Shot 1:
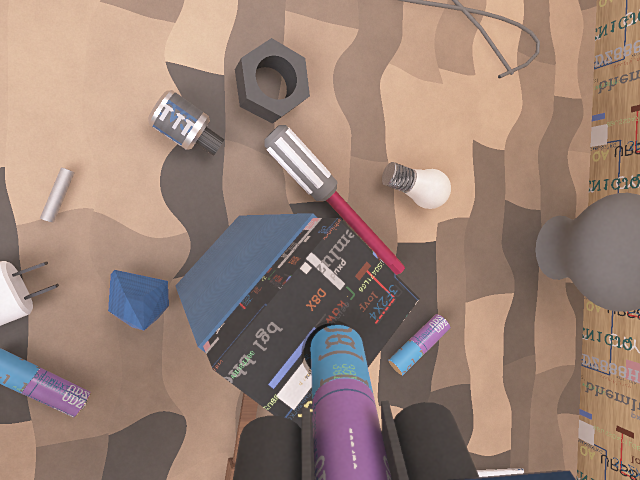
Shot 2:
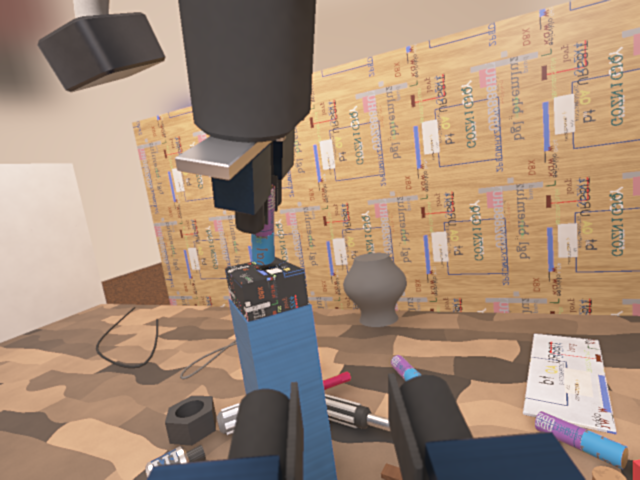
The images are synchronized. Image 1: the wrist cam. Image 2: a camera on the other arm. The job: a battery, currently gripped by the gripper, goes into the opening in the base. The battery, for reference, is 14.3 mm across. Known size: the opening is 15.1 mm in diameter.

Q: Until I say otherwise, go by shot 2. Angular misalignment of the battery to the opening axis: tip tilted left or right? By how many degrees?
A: Left, 6.3°
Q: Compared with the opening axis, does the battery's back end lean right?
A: Yes
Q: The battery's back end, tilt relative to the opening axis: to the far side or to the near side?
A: Near side
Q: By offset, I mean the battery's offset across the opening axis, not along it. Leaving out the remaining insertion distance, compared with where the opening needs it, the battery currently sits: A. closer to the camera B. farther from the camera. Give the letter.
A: B
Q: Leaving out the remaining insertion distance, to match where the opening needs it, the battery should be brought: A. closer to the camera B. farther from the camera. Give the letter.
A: A
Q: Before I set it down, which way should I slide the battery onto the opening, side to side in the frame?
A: Right
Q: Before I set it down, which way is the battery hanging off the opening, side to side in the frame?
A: Left
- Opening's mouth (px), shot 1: [330, 350]
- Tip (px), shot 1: [336, 346]
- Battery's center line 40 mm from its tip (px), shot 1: [352, 475]
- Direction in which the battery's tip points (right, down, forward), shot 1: [-0.03, -0.38, 0.92]
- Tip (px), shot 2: [263, 258]
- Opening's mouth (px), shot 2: [269, 266]
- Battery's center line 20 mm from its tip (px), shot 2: [262, 231]
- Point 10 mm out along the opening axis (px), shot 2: [266, 251]
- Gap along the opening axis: 5.9 mm
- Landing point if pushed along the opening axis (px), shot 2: [264, 267]
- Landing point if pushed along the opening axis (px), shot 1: [328, 340]
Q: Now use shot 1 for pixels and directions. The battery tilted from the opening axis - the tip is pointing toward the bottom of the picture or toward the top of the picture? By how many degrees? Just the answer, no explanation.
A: Up, 19.5°
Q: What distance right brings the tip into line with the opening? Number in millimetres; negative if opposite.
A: +0.5
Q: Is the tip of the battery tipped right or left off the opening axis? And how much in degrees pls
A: Right, 18.2°
